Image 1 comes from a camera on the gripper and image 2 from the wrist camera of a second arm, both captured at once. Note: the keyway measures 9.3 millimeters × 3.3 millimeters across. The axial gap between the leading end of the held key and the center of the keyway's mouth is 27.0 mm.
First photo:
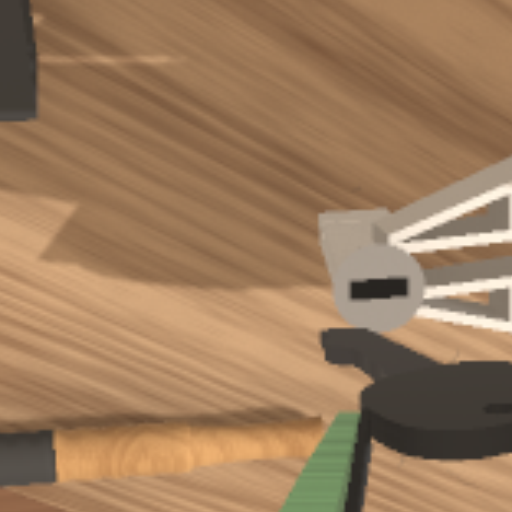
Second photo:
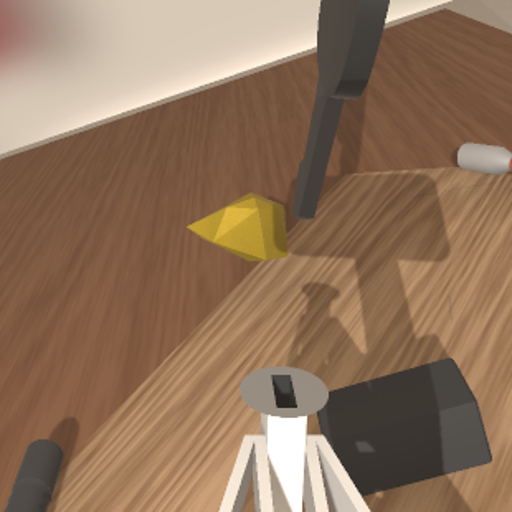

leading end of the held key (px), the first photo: (328, 337)
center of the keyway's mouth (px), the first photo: (379, 288)
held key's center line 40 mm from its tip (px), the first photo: (478, 412)
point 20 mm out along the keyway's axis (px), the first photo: (397, 333)
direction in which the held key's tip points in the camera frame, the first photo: [-0.52, -0.24, 0.82]
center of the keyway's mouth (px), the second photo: (283, 390)
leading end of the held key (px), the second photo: (300, 214)
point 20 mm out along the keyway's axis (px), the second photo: (288, 280)
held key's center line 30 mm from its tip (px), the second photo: (338, 54)
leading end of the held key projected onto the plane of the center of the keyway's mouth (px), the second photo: (293, 356)
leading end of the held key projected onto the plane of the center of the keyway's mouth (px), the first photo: (310, 275)
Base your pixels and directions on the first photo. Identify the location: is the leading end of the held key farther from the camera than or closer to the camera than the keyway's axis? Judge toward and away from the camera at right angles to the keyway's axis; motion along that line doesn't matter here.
closer
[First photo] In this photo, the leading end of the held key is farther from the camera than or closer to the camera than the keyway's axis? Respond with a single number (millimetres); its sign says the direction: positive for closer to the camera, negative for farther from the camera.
+5.7
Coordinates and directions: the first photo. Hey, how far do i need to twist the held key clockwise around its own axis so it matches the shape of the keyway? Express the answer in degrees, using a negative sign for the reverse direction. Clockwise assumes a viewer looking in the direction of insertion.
0
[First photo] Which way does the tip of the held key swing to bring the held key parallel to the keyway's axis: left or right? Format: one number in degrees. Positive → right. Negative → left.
+21
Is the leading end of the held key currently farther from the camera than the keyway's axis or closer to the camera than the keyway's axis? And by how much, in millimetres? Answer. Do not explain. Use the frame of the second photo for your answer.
farther, 10.8 mm
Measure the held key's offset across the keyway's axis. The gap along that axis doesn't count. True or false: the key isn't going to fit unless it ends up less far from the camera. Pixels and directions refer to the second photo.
True
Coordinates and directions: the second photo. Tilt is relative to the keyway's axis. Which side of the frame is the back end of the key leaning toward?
Right
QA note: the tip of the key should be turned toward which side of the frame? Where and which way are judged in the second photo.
Right
